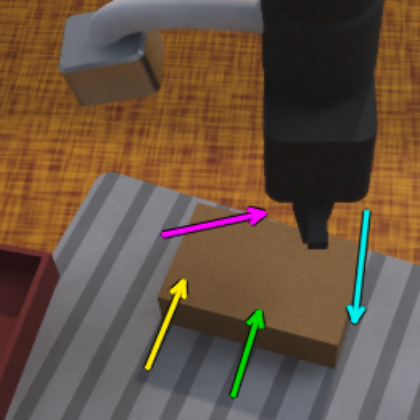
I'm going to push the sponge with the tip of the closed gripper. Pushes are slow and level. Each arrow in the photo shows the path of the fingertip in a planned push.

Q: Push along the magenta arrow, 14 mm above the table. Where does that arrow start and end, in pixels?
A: From [163, 234] to [263, 213]

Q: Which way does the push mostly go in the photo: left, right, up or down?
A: right

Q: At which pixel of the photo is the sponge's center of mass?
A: [264, 283]

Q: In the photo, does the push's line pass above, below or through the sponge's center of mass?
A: Above it

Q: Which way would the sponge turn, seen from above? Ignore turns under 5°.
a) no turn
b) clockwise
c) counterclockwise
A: b
